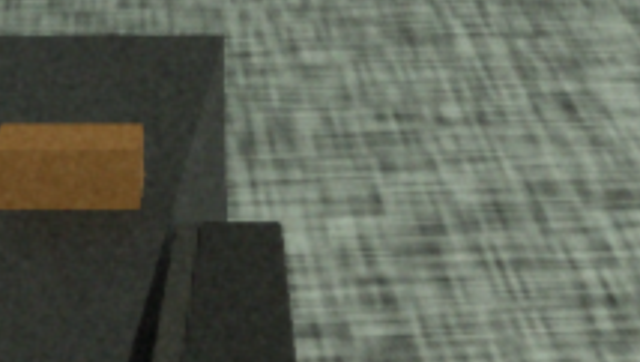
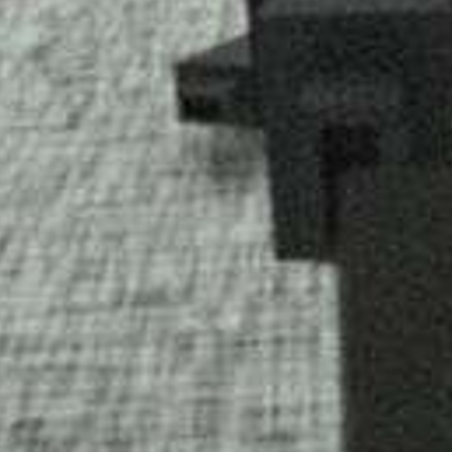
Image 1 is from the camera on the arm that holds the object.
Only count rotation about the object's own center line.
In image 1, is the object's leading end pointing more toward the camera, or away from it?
Away
